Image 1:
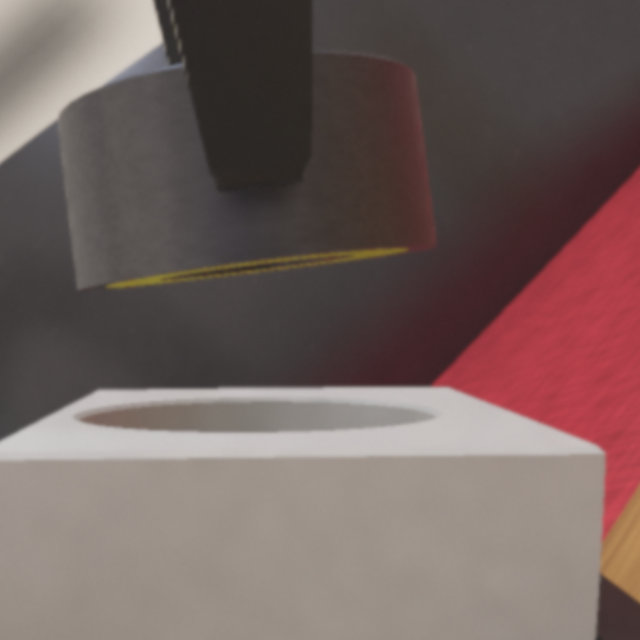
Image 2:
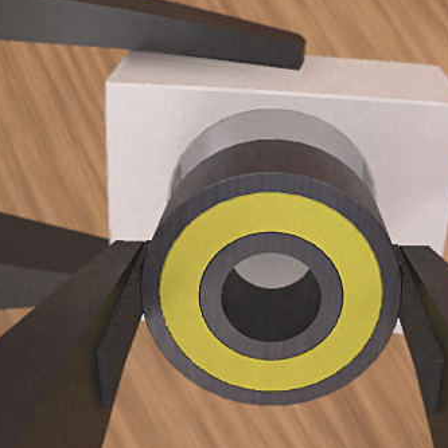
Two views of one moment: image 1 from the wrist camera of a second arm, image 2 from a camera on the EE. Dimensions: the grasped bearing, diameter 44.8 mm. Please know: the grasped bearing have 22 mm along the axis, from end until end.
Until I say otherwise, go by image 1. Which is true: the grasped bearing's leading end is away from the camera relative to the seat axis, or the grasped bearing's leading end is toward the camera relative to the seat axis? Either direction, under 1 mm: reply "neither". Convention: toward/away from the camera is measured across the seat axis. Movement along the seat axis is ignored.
neither
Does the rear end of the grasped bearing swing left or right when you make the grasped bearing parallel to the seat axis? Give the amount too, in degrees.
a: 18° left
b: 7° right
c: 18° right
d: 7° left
b
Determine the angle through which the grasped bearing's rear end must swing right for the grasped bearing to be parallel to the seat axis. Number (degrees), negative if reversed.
+7
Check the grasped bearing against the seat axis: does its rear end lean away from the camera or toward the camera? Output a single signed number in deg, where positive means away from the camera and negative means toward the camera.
-1
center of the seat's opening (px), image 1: (257, 411)
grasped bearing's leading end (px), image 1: (257, 267)
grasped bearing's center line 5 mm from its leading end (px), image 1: (252, 227)
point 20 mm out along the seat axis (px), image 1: (256, 252)
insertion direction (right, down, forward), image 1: [0.01, 0.99, 0.15]
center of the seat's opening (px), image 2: (271, 208)
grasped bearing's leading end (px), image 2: (271, 249)
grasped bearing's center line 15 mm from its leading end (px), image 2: (271, 281)
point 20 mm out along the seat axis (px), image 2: (271, 253)
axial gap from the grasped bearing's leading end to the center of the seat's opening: 18 mm
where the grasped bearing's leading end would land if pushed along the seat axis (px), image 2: (271, 209)
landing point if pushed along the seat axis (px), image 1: (258, 411)
